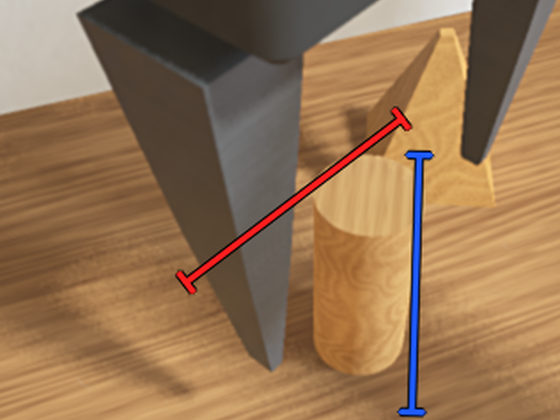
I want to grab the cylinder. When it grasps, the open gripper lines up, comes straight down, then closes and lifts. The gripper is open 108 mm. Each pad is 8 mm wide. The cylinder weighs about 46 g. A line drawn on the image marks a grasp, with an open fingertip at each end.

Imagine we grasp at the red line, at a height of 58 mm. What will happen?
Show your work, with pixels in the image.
Open fingertips: [186, 282] and [401, 118]
Way in: clear.
Between the pads: nothing. They close 8 mm to the side of it.
Answer: The fingers miss it, and close on air.
